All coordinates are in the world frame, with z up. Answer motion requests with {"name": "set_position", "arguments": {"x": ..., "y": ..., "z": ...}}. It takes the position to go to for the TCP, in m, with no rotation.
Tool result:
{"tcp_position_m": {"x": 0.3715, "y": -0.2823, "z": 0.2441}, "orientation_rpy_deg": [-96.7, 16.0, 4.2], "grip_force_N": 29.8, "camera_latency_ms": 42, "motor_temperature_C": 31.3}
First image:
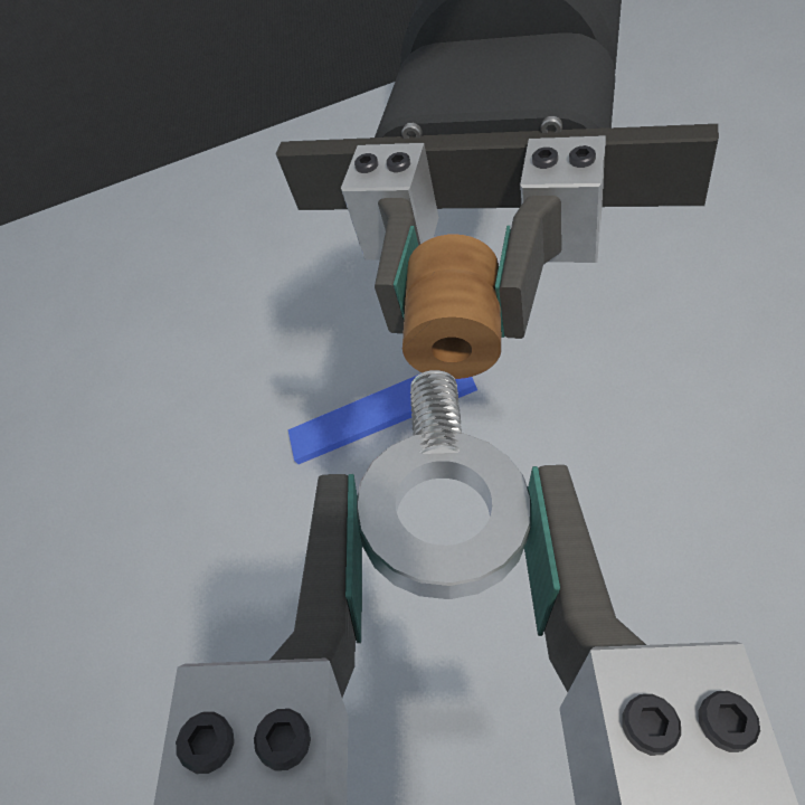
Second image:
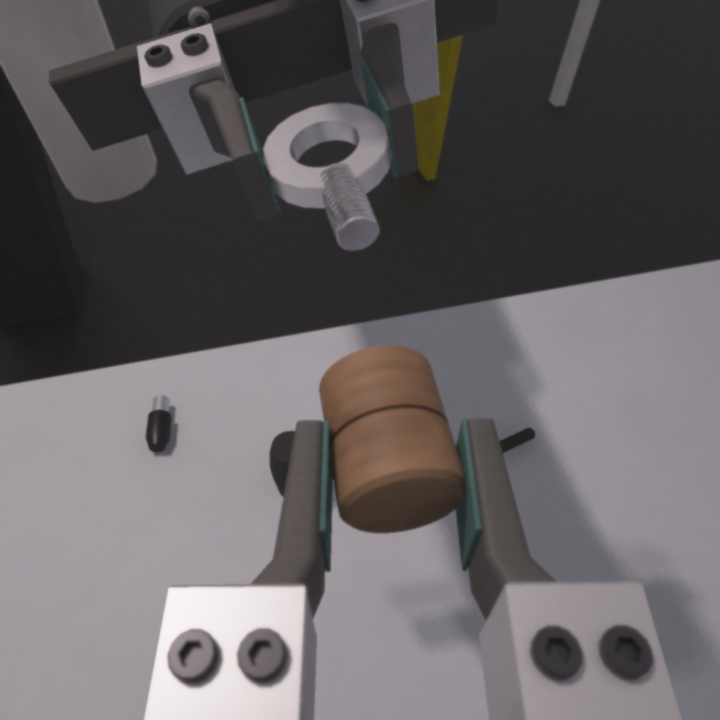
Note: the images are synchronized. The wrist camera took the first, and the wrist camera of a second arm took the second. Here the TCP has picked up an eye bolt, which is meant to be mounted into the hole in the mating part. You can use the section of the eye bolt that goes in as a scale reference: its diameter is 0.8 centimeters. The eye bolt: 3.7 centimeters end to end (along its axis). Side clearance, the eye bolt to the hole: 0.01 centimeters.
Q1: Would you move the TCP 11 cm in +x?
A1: {"name": "set_position", "arguments": {"x": 0.4815, "y": -0.2823, "z": 0.2441}}
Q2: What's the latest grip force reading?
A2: 29.8 N
